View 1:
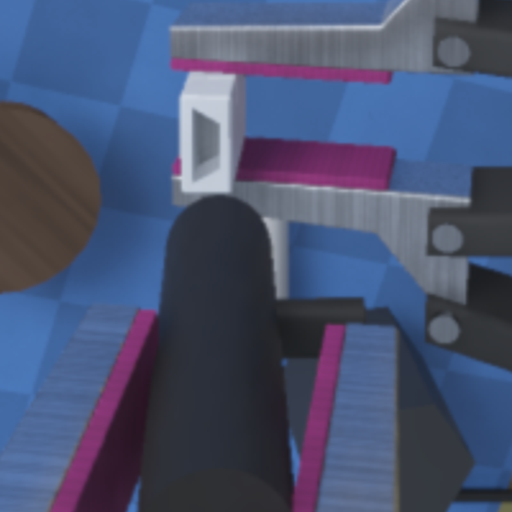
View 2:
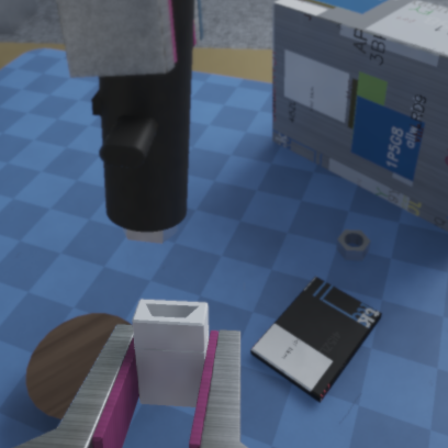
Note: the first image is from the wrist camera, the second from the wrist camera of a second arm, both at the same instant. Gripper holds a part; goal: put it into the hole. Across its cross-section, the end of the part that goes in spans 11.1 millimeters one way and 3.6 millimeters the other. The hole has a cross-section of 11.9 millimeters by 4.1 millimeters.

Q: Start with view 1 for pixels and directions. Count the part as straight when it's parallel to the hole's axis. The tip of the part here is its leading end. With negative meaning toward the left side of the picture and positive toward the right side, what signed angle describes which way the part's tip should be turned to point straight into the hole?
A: +5°
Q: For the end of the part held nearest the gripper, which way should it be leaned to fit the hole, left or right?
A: left
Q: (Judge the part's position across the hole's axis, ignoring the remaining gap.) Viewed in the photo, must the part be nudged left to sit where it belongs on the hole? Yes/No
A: Yes
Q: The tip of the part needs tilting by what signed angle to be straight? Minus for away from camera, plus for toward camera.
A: +6°
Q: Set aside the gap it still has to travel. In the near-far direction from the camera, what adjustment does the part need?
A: Move it nearer the camera.
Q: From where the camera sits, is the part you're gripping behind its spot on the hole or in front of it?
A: Behind
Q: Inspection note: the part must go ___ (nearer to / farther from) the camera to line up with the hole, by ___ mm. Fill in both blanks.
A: Nearer to, 2 mm
